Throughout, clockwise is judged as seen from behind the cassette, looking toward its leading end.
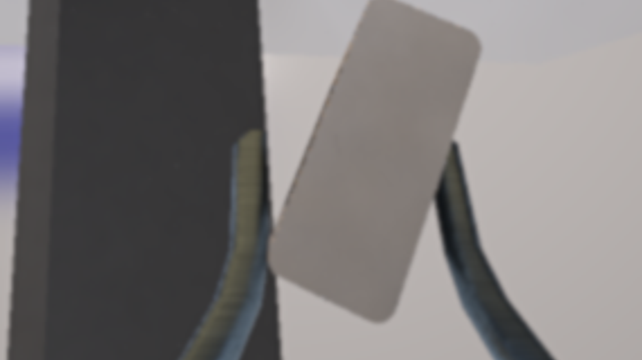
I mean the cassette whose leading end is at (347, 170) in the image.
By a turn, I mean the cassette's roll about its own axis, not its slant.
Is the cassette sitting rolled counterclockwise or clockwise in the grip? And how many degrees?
clockwise, 24 degrees

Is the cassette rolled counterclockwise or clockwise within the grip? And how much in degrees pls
clockwise, 24 degrees
